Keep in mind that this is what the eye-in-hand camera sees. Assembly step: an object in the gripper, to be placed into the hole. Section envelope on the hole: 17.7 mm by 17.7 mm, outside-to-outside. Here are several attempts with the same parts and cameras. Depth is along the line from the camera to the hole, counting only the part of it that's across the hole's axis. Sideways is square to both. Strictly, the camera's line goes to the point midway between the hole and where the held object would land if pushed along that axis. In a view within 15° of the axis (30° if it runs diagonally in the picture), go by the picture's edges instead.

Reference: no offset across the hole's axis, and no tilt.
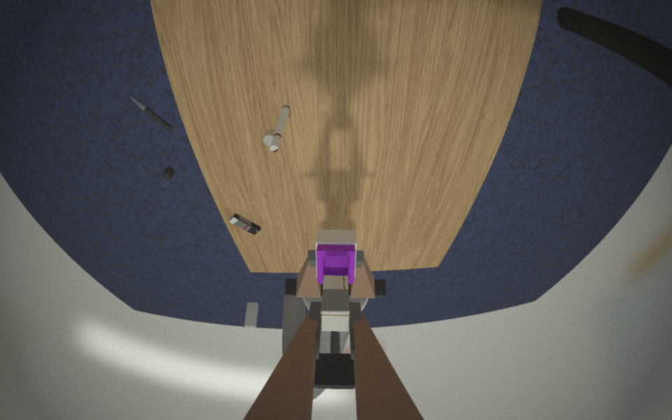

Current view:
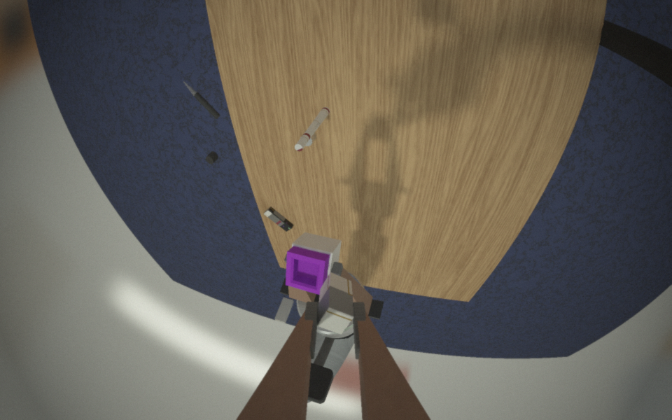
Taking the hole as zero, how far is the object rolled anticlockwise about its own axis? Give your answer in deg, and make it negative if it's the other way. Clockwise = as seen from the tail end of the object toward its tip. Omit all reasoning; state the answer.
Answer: -20

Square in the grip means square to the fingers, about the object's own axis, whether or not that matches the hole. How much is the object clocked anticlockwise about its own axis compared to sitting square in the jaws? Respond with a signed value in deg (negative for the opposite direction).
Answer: -26

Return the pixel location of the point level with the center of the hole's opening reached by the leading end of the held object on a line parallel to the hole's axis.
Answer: (337, 281)

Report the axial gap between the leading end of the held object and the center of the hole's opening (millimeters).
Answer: 5

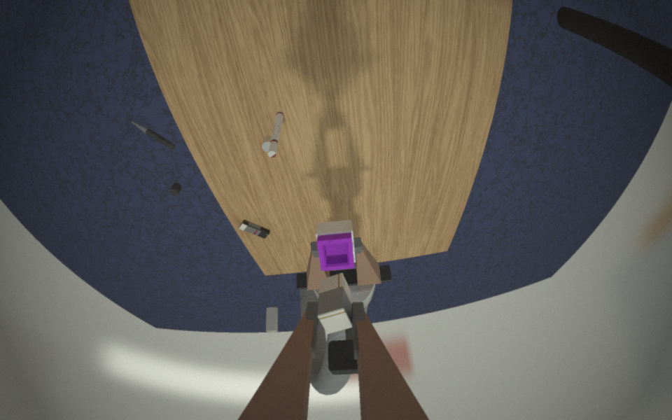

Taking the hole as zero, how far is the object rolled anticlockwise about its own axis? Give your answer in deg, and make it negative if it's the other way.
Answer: 16

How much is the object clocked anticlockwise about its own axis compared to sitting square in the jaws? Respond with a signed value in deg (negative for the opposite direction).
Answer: 22

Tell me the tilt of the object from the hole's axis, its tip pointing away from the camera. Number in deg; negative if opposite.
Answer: 1

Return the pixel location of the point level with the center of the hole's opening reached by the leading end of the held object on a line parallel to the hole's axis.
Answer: (335, 253)

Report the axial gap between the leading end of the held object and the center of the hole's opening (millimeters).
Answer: 43

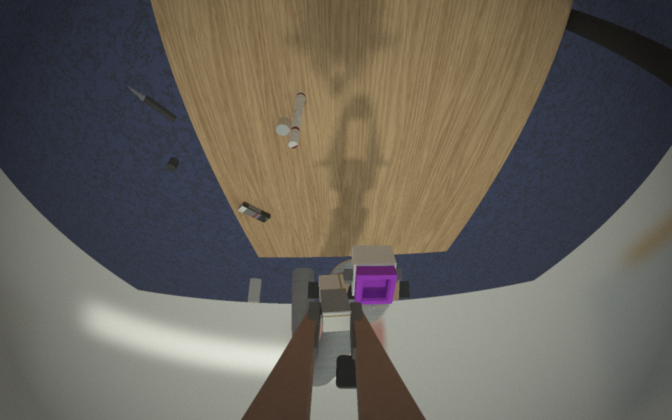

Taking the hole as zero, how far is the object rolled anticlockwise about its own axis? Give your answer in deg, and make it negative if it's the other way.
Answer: -1

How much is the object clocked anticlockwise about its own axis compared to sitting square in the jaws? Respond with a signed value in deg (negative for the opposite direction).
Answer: 0

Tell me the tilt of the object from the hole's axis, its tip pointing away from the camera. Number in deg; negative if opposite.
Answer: 4

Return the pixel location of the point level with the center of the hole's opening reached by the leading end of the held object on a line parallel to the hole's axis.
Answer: (330, 277)

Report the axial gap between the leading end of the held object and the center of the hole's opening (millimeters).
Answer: 7

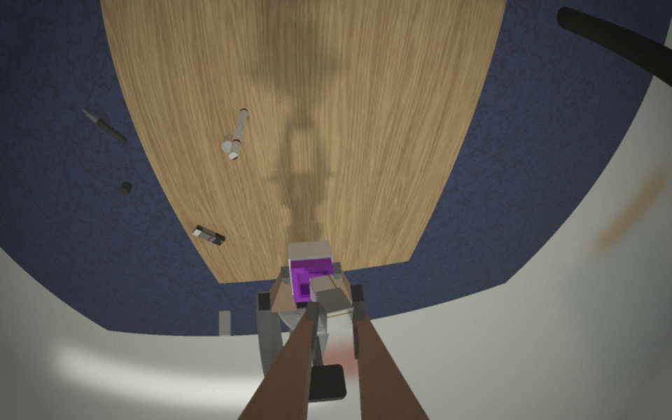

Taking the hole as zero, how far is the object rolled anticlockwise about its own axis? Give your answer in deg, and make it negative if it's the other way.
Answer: -2

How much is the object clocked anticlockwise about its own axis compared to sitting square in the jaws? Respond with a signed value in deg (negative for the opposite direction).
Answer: 0

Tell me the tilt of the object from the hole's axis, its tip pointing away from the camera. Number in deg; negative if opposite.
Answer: -1

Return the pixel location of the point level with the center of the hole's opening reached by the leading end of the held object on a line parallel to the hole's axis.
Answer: (320, 281)

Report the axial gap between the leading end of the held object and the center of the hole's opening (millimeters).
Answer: 5

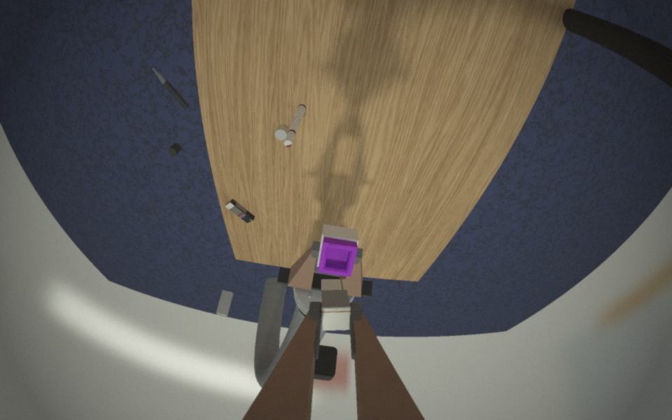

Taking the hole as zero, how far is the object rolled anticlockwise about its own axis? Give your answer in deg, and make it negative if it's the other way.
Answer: 10

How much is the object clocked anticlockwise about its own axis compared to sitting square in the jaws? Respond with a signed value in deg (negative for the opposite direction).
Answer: 0

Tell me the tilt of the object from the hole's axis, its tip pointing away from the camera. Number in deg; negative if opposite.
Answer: 7

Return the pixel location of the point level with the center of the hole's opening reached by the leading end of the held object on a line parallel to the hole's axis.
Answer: (333, 259)

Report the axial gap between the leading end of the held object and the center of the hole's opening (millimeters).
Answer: 42

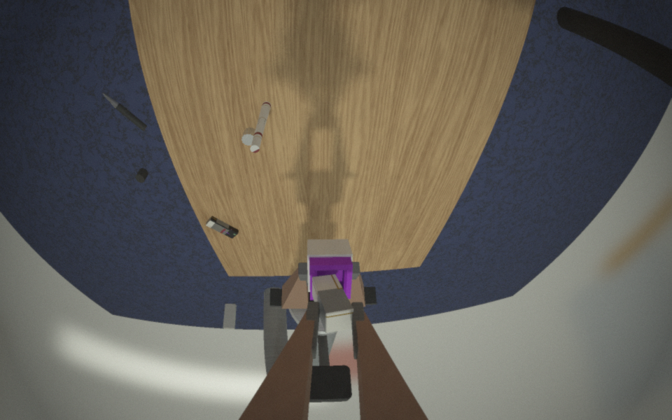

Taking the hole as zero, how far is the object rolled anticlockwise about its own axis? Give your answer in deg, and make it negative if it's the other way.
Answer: 0

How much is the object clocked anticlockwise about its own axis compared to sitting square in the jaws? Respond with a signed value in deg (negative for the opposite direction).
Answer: -1

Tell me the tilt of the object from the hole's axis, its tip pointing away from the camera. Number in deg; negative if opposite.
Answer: -2

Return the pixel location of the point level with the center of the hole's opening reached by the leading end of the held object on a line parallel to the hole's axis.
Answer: (323, 283)

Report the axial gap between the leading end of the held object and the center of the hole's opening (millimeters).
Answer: 2

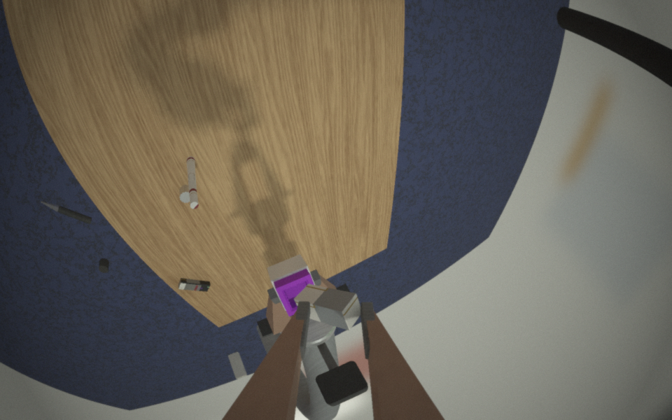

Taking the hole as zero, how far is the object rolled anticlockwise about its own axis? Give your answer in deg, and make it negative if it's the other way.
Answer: 2

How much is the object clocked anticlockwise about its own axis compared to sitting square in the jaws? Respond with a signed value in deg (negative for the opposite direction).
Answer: 29

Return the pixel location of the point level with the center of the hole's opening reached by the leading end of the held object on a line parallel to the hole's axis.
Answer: (295, 280)

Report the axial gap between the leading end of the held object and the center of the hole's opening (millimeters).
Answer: 28
